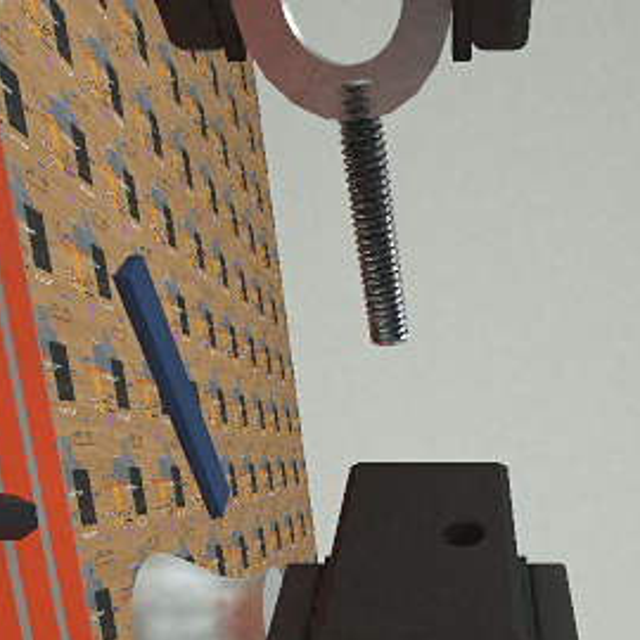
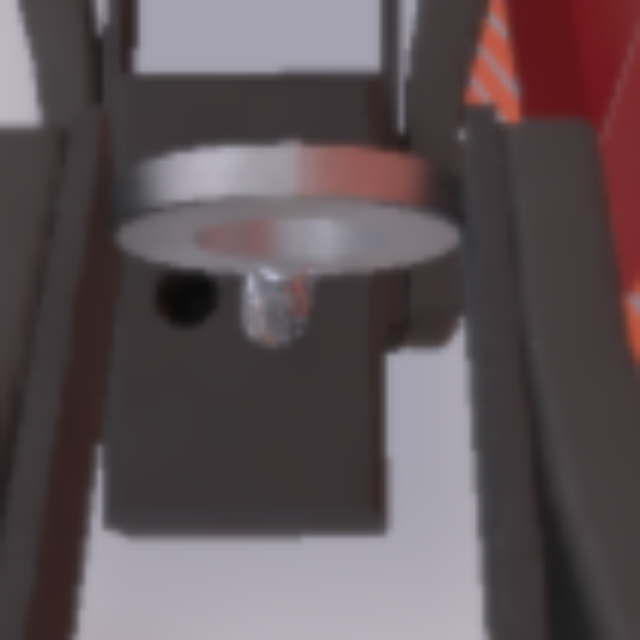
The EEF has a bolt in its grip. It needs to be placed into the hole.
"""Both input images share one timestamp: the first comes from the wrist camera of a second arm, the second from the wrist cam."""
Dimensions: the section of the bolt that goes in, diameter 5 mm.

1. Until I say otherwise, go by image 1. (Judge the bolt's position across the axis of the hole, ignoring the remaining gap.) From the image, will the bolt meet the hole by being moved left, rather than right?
No
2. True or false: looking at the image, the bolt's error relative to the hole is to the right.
False
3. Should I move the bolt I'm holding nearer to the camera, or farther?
I should move it nearer.
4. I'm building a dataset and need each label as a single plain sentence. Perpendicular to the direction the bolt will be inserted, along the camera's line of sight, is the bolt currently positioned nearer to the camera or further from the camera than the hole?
It is positioned further from the camera.
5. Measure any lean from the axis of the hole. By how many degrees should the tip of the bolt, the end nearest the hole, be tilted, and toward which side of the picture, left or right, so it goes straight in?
4° to the left
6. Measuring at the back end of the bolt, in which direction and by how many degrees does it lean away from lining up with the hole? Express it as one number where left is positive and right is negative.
+4°
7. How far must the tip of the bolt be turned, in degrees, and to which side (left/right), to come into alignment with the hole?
4 degrees, left
